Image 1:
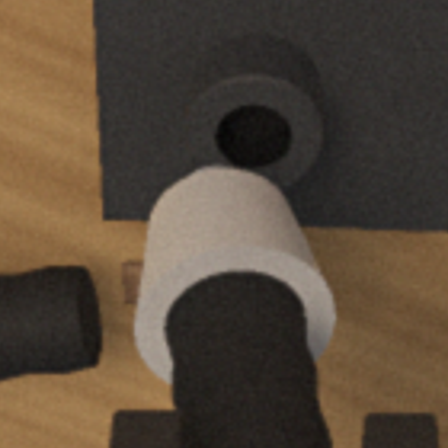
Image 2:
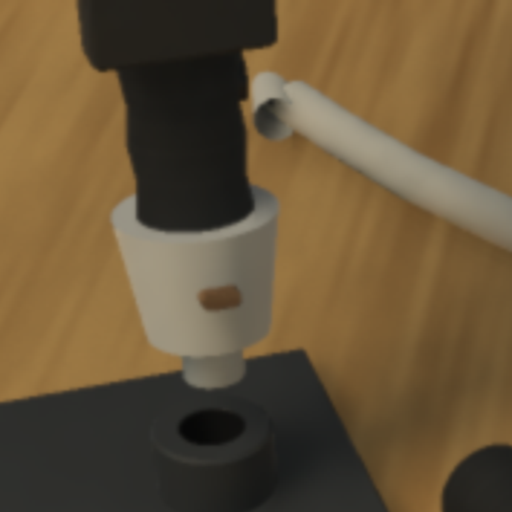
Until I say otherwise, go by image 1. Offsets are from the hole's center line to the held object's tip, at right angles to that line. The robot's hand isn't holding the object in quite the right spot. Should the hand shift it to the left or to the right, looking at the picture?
It should shift it to the right.
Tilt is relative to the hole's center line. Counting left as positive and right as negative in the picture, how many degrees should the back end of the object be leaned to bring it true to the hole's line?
7°
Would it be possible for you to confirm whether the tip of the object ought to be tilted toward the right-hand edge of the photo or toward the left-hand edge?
It ought to be tilted toward the right-hand edge.
